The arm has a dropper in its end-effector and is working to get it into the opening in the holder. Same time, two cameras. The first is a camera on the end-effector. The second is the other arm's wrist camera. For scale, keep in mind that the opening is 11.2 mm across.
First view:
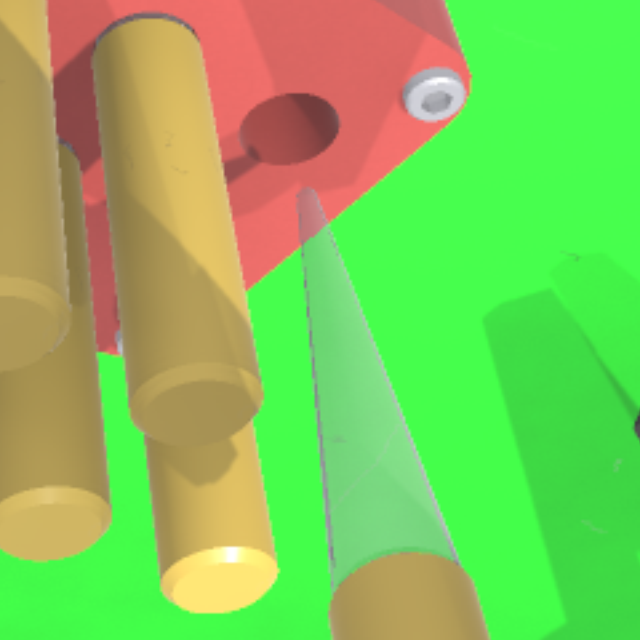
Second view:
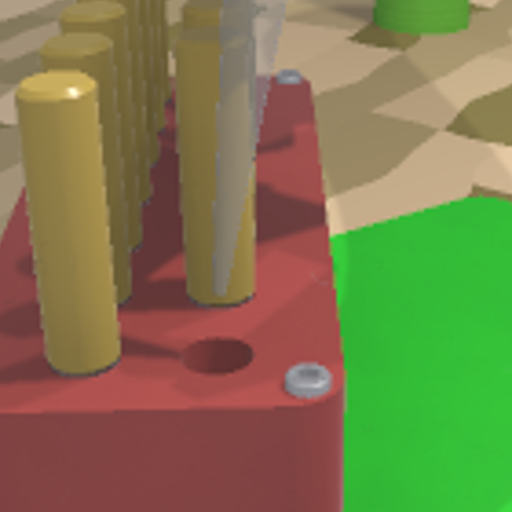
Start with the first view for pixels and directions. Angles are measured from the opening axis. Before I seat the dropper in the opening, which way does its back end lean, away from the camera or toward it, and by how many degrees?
Toward the camera, by 13.6 degrees.
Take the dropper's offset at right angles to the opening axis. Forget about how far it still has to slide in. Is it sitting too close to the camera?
Yes
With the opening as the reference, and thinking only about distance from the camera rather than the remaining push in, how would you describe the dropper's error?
Closer to the camera than the target
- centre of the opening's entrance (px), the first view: [289, 129]
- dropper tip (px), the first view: [306, 195]
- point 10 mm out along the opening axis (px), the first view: [304, 197]
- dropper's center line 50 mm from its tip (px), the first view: [392, 562]
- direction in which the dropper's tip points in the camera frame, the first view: [-0.10, -0.48, 0.87]
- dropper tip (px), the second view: [218, 293]
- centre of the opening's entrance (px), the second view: [217, 355]
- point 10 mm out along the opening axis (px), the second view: [214, 297]
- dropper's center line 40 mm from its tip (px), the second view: [251, 22]
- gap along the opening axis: 10 mm
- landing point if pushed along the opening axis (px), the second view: [221, 354]
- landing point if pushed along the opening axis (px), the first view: [290, 124]
